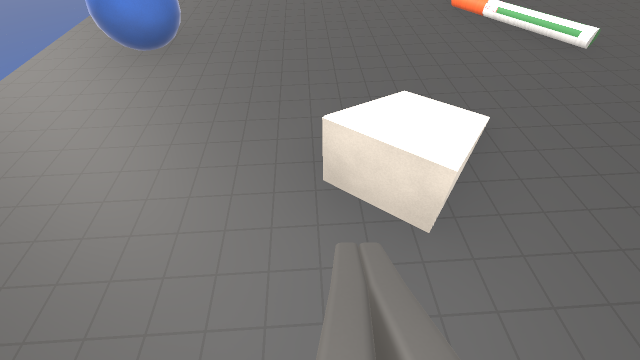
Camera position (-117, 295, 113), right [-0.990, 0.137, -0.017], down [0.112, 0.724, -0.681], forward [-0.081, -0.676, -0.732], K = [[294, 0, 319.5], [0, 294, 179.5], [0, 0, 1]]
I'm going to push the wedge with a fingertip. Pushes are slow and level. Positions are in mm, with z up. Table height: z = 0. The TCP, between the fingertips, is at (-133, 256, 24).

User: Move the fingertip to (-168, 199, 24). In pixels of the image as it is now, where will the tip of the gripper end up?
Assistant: (404, 147)

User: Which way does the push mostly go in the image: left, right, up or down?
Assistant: up

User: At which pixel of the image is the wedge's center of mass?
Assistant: (407, 143)

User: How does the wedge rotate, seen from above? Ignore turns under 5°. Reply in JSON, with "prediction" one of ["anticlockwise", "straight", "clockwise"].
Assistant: {"prediction": "straight"}

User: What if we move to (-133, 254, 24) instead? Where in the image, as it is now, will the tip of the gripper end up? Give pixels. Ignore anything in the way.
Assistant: (356, 271)

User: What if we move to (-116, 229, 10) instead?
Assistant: (298, 235)

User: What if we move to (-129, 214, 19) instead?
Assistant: (326, 188)

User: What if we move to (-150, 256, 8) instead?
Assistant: (400, 290)
